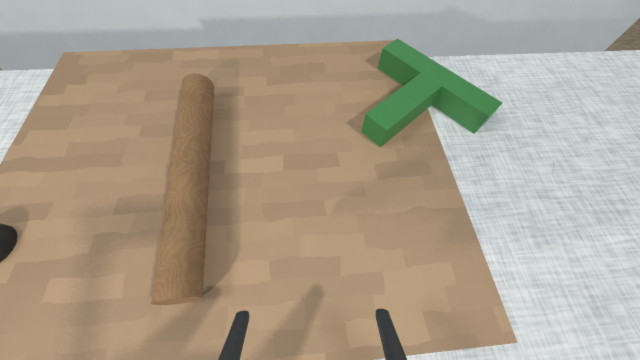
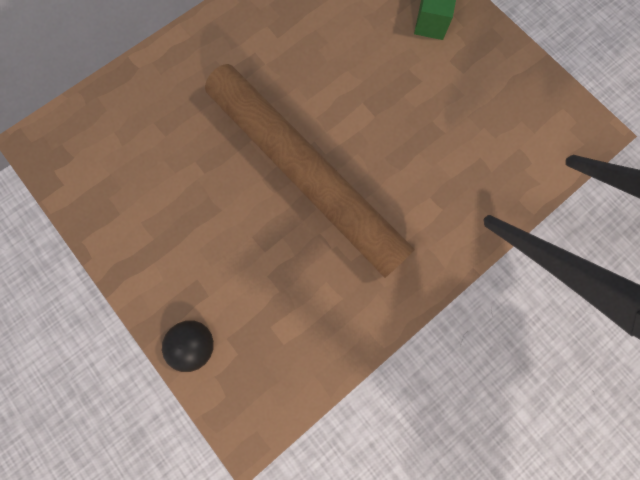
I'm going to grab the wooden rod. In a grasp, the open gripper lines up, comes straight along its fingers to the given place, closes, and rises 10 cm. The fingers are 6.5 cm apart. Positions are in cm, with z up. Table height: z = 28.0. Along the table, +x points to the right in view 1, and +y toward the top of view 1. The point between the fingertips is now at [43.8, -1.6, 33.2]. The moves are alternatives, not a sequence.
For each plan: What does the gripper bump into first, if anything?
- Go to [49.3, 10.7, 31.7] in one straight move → Nothing
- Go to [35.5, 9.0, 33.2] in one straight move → Nothing
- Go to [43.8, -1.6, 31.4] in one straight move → Nothing
